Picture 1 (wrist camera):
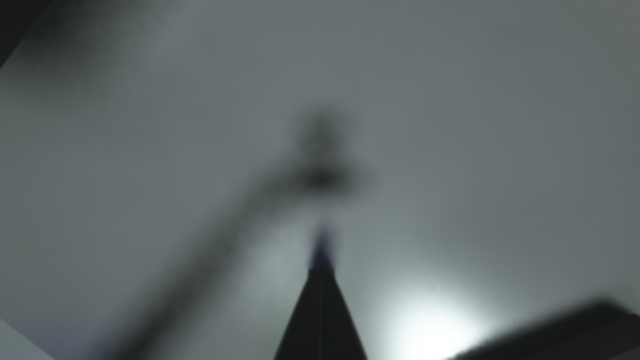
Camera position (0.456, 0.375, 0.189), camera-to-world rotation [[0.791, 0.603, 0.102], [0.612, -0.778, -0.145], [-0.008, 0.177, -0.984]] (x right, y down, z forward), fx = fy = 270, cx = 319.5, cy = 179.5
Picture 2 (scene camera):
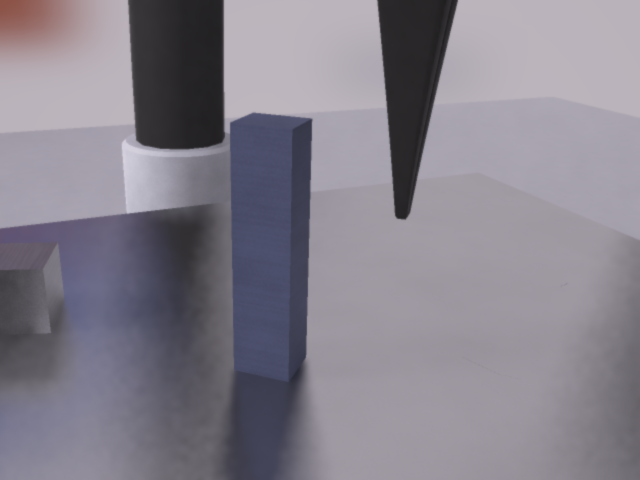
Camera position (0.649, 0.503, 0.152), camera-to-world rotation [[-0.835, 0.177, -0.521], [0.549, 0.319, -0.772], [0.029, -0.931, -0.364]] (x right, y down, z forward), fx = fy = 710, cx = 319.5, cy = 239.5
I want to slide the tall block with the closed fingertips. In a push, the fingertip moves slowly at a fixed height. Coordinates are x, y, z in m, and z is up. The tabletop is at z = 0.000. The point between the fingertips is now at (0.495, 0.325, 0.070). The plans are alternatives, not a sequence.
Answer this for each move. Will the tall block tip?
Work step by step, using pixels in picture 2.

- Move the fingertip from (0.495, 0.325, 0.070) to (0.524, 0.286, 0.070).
Center of mass: (271, 250)
Path: (402, 217) to (274, 199)
The push is 0.070 m up, and the edge of the base is 0.012 m past the center of mass.
Tipping takes table friction over about 0.2, and most tables have more.
Answer: Yes

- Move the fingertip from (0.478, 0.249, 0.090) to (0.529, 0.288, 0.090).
Center of mass: (271, 250)
Path: (325, 116) to (266, 149)
The push is 0.090 m up, and the edge of the base is 0.010 m past the center of mass.
Tipping takes table friction over about 0.1, and most tables have more.
Answer: Yes
